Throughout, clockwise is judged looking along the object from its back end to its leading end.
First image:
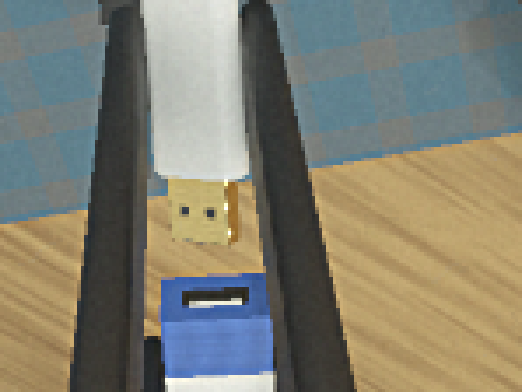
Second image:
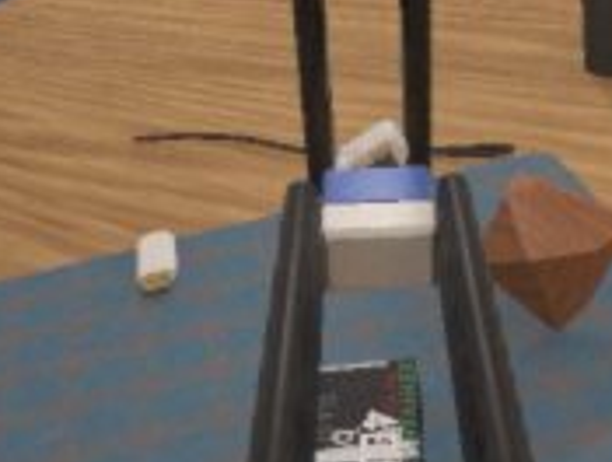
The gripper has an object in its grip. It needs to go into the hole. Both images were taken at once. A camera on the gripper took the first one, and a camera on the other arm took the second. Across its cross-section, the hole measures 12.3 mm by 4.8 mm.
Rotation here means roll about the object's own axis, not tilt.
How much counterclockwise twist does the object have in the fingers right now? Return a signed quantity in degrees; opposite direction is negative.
-31.0
